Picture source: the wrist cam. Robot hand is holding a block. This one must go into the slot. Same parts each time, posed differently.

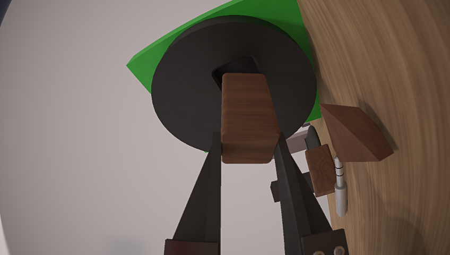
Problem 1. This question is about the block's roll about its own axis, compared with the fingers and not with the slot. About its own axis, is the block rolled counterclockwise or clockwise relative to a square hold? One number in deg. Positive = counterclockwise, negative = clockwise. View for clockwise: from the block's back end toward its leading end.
0
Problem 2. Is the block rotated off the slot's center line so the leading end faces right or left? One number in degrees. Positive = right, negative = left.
0
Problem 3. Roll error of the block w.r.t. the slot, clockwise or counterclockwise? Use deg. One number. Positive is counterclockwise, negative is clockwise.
-26
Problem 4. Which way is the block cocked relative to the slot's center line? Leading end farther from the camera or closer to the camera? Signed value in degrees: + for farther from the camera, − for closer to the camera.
0
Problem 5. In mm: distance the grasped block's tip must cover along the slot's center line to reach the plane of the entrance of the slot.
7.6 mm

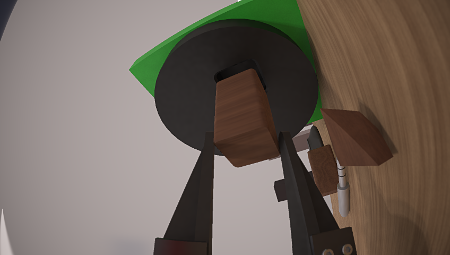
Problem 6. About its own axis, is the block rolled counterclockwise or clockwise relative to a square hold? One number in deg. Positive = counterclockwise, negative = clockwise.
27
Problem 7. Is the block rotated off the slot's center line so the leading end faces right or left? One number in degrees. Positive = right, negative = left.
0
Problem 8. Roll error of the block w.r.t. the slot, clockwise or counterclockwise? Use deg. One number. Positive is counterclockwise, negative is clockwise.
0
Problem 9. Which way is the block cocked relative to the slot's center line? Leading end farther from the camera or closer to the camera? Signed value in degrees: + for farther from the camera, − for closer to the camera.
0
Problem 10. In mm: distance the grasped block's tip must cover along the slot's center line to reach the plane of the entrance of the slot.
7.3 mm

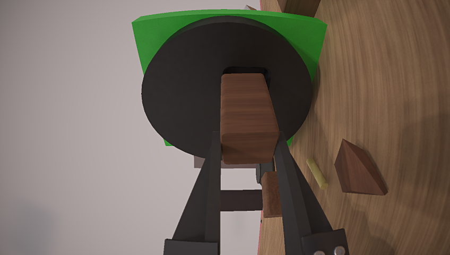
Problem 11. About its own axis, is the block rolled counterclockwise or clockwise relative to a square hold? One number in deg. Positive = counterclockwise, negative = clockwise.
2
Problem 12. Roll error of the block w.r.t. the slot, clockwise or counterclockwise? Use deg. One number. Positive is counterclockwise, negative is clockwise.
2
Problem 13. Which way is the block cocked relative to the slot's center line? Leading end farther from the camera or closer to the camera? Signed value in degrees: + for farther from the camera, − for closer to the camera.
-2
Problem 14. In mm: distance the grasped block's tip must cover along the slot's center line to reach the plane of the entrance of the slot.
2.6 mm

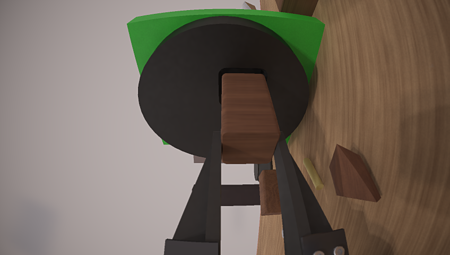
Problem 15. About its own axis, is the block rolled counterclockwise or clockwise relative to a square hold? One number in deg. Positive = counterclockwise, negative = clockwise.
0
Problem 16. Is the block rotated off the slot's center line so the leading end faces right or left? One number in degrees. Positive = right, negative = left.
0
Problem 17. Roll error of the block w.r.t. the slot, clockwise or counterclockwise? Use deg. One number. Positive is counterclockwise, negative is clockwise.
0
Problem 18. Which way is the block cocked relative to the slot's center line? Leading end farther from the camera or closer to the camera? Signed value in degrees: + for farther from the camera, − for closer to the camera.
0
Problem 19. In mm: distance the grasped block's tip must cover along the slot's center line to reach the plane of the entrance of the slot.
2.0 mm

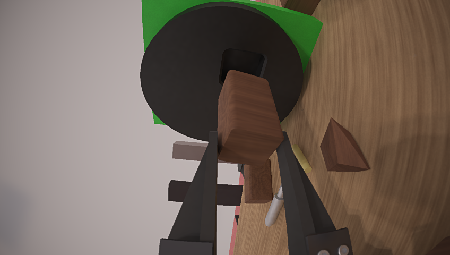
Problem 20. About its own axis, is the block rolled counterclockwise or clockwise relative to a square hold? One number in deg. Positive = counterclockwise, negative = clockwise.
-17
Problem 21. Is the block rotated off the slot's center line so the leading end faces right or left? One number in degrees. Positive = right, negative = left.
0
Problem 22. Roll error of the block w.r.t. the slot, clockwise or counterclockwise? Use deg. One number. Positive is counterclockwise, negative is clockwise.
-9
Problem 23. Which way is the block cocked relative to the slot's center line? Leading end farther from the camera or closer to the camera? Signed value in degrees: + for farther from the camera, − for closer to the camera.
0
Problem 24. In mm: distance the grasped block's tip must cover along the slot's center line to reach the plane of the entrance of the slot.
17.1 mm

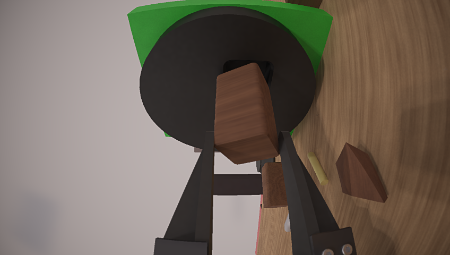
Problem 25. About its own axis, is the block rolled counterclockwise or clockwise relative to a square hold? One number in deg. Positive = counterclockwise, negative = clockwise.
27
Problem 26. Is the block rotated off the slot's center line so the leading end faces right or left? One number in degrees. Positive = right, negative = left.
2
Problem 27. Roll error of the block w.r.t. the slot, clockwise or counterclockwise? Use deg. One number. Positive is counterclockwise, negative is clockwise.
27
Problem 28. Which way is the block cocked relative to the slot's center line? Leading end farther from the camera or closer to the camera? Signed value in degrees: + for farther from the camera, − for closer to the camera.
-6
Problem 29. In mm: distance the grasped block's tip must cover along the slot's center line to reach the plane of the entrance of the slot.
2.3 mm
